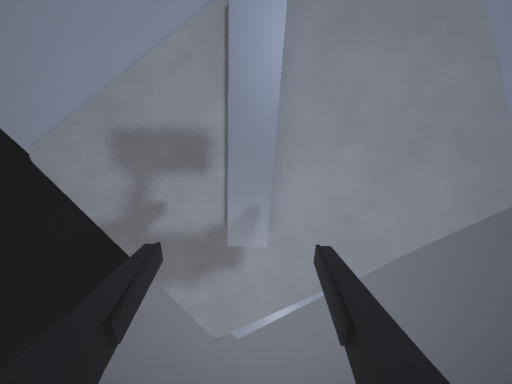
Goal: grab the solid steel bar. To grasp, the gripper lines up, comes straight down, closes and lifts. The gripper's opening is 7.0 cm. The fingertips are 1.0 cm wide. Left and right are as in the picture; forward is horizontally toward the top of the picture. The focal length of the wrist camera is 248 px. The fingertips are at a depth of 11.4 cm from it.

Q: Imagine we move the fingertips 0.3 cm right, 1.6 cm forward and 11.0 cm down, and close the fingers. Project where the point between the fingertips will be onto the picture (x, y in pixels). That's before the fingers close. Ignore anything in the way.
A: (249, 155)

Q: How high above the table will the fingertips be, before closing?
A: 1.0 cm

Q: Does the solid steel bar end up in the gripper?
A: Yes

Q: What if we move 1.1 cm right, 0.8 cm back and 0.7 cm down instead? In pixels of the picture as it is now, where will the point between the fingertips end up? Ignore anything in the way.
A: (261, 256)

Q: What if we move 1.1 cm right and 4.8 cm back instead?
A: (261, 324)

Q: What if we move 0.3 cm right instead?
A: (244, 252)

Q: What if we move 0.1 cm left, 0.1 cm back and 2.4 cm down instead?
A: (239, 227)
